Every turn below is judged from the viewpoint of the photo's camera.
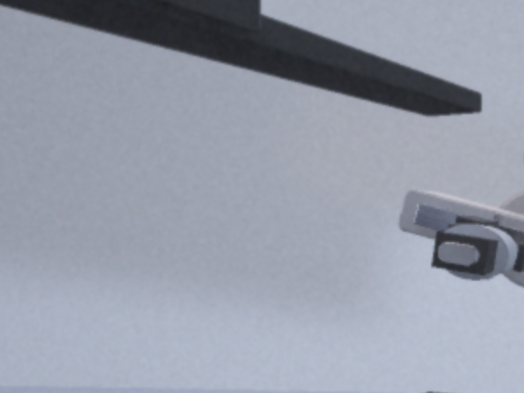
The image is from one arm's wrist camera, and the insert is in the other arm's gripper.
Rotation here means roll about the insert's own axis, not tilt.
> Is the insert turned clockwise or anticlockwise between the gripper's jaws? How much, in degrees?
6° anticlockwise
